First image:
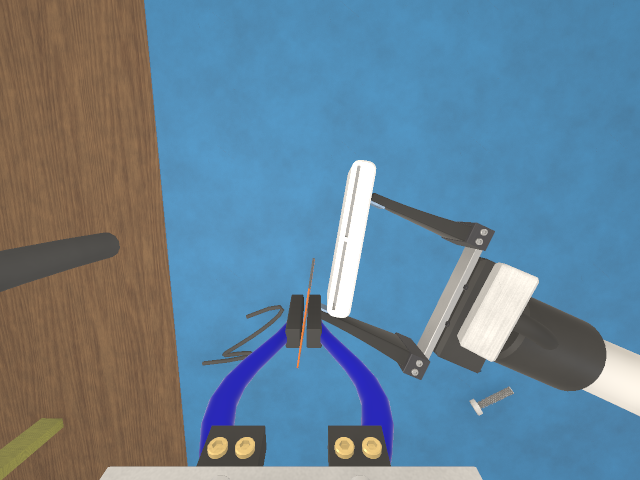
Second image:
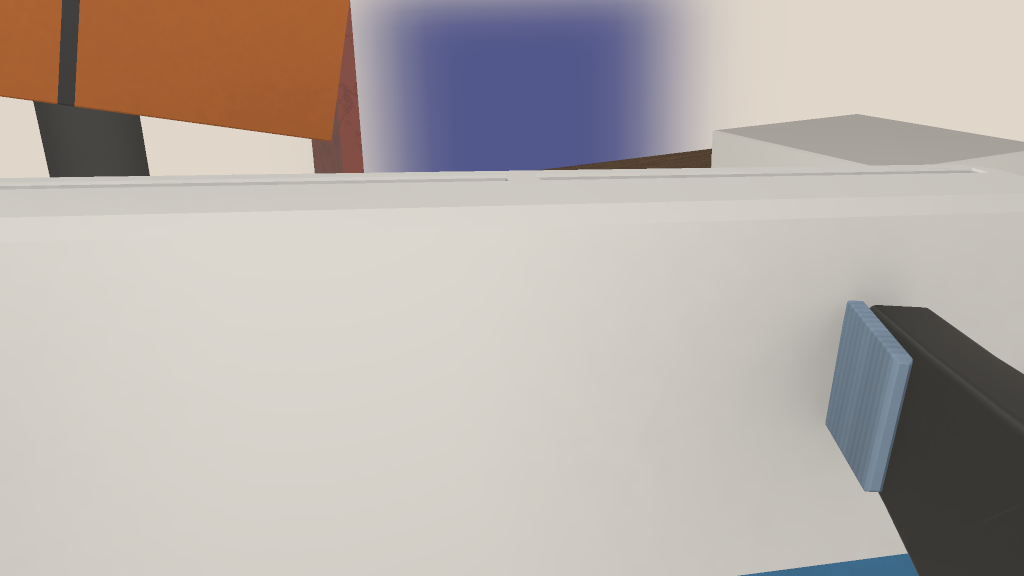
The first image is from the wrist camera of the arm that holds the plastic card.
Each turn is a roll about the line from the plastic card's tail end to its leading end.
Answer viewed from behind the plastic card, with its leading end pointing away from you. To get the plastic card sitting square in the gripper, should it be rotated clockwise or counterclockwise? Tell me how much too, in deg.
8 deg counterclockwise
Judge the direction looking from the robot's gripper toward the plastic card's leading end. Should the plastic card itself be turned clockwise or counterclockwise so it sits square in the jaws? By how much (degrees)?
8 deg counterclockwise
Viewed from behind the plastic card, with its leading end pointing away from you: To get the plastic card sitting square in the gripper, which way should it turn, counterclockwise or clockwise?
counterclockwise
